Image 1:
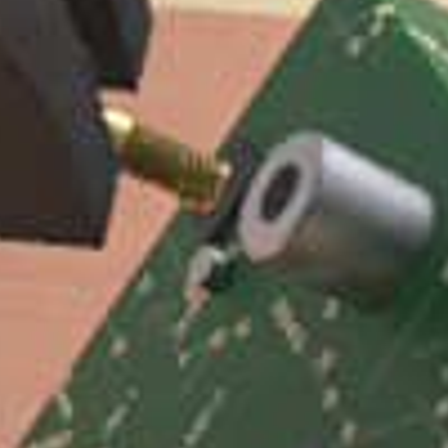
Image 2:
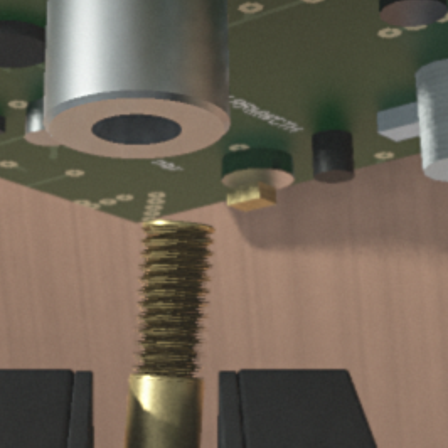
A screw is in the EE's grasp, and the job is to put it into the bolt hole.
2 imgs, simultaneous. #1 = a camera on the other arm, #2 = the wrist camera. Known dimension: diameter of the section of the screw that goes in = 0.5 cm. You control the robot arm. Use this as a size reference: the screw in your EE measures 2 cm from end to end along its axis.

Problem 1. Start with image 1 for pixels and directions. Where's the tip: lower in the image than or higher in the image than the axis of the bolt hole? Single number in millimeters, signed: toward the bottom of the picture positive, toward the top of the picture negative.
2

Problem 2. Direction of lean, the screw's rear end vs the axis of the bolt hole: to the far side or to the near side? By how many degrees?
far side, 11.1 deg

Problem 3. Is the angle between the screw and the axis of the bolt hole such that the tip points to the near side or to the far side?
near side

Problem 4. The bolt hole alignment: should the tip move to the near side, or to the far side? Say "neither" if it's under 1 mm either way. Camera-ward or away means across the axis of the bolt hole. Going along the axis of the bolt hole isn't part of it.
far side

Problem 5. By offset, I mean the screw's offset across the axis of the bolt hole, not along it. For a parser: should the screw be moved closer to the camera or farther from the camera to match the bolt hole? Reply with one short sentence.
It should be moved farther from the camera.
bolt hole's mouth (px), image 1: [279, 192]
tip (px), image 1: [214, 188]
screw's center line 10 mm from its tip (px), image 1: [115, 140]
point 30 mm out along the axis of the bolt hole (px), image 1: [3, 46]
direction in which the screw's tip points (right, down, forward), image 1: [0.89, 0.44, 0.10]
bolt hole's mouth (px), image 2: [136, 129]
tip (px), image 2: [178, 224]
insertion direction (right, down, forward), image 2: [0.00, -0.90, 0.44]
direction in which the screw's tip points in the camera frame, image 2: [0.08, -0.96, 0.28]
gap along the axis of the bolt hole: 7 mm
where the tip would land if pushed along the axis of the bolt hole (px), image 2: [178, 130]
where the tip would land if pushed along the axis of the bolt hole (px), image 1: [273, 219]
